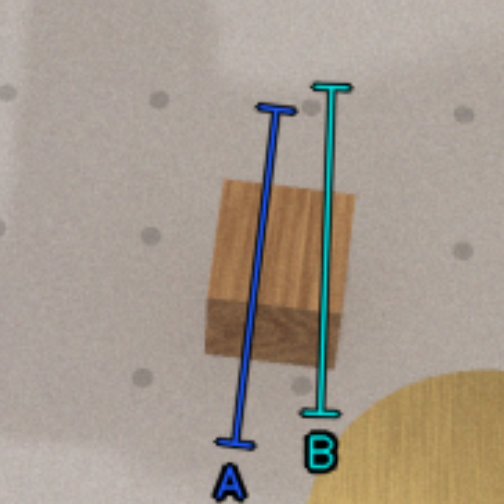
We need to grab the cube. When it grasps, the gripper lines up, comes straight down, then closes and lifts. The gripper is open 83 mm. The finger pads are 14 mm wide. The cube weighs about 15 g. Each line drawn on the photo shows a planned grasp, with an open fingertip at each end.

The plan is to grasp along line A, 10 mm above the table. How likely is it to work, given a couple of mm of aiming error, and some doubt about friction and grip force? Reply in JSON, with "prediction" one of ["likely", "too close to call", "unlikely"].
{"prediction": "likely"}
